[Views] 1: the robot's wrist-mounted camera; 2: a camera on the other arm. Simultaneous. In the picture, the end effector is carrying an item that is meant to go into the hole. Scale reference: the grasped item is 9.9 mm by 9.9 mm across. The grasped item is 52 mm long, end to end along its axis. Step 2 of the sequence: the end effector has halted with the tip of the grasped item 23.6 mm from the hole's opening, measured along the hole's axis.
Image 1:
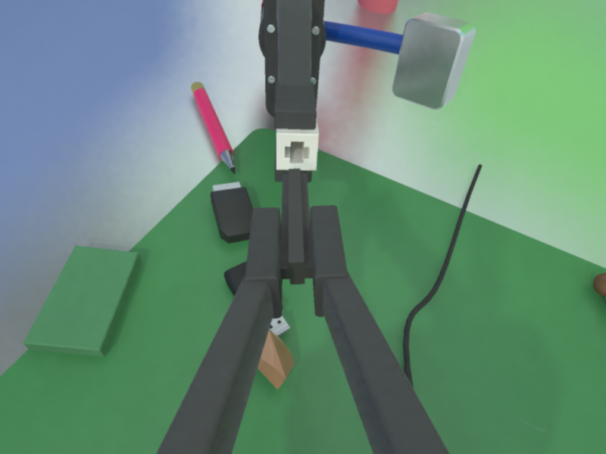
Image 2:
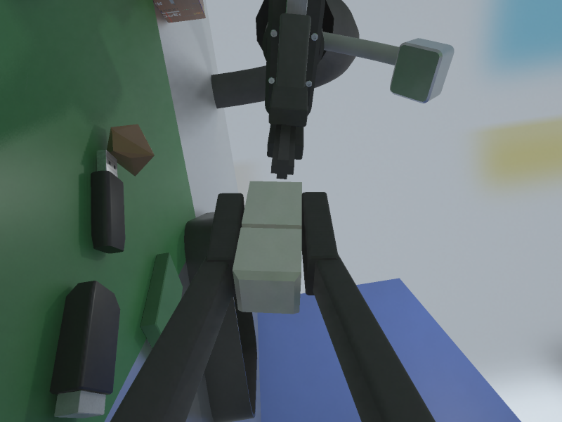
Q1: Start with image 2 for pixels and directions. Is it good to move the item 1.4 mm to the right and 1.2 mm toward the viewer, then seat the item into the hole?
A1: Not yet. That move goes the wrong way. Twist the item 4° clockwise, as seen from its rear end. Shift the item 1.4 mm to the left and 1.2 mm toward the viewer. Then slide it straight in.
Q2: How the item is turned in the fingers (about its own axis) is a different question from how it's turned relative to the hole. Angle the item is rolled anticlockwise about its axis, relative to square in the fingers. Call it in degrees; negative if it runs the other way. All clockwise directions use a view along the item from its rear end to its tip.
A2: 0
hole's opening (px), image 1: (297, 152)
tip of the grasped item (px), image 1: (294, 178)
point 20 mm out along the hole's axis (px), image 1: (297, 176)
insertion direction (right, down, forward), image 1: [-0.03, -0.65, 0.76]
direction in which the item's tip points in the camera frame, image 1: [-0.03, -0.65, 0.76]
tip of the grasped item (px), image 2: (282, 169)
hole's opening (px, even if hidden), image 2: (276, 201)
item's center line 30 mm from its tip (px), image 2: (285, 136)
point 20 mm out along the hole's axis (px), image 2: (279, 171)
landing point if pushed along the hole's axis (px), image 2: (279, 204)
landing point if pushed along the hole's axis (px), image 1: (294, 150)
